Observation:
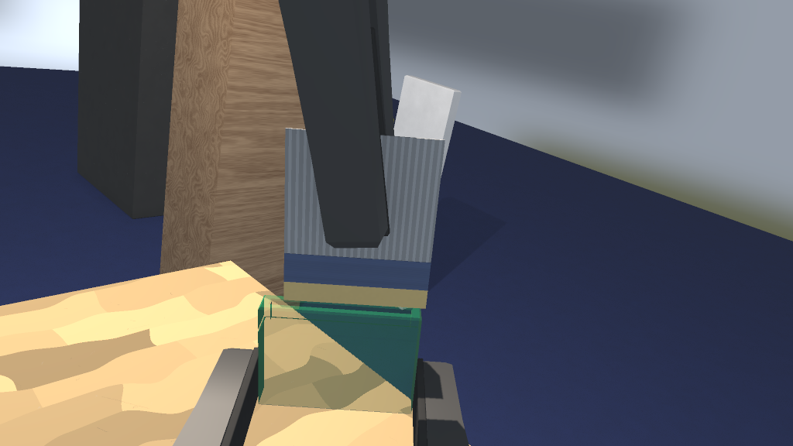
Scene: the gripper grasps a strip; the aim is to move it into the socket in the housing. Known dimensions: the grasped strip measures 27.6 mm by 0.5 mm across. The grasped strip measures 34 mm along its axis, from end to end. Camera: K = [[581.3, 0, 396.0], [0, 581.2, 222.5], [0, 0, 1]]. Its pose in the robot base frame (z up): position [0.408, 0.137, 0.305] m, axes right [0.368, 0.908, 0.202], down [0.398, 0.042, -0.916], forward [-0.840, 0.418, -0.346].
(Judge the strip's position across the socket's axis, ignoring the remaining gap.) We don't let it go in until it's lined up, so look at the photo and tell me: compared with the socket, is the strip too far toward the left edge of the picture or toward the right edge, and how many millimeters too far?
Toward the right edge, 2.7 mm
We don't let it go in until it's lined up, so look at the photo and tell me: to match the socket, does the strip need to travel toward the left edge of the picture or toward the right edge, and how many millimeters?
Toward the left edge, 2.7 mm
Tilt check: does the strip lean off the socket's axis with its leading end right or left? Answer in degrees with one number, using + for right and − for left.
0
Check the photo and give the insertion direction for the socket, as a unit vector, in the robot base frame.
[0.04, 0.12, -0.99]
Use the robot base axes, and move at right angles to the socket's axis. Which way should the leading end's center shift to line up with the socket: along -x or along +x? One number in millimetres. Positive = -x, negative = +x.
6.0
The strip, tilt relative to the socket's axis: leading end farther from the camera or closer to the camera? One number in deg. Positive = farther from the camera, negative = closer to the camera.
1
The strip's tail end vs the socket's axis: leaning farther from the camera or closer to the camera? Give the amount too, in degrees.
Closer, 1 deg
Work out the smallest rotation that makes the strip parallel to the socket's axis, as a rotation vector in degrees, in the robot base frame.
[0, -1, 0]
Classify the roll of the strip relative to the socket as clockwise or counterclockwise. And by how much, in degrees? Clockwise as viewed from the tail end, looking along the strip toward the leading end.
Counterclockwise, 1 deg
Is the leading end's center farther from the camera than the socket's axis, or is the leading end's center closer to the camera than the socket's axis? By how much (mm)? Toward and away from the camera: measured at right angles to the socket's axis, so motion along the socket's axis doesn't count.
Closer, 5.5 mm
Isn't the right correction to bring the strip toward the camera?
No
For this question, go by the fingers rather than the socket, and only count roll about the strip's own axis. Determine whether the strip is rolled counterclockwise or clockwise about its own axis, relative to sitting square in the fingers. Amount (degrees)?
Counterclockwise, 12 deg
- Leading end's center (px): [355, 303]
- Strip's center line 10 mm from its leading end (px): [358, 257]
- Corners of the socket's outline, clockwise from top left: [271, 299], [411, 308], [411, 313], [270, 303]
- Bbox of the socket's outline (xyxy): [270, 299, 411, 313]
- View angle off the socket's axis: 60 deg
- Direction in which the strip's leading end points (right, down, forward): [-0.08, 0.92, 0.38]
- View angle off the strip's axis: 60 deg
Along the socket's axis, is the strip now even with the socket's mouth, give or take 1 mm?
No
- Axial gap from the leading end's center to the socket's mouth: 3.8 mm
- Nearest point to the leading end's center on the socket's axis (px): [342, 289]
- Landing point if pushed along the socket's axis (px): [354, 320]
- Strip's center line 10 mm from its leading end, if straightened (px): [358, 256]
